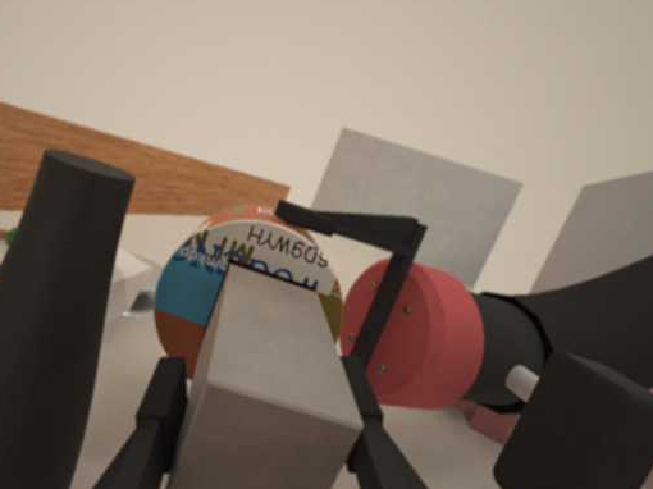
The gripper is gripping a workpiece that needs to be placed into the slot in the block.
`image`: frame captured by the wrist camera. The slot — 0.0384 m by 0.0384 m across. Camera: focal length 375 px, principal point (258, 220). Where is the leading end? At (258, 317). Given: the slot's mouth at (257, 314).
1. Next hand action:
Swing the workpiece's back end 6 degrees to the near side, pivoting on its leading end. Then slide it straight in.
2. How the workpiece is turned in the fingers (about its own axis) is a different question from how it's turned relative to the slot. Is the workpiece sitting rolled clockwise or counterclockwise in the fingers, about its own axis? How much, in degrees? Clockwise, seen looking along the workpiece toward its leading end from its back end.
Clockwise, 20 degrees
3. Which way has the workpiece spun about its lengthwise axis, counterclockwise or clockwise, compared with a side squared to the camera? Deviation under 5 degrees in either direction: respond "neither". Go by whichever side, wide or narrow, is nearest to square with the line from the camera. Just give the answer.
Clockwise
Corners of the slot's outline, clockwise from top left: (229, 258), (316, 288), (284, 368), (200, 339)
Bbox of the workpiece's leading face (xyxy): [204, 265, 314, 365]
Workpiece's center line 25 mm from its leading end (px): (258, 352)
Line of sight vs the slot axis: 23 degrees
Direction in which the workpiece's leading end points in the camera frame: [0.00, -0.25, 0.97]
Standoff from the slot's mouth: 2.8 mm
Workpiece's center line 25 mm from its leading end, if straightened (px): (258, 346)
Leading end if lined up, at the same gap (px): (257, 317)
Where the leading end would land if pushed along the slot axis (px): (258, 314)
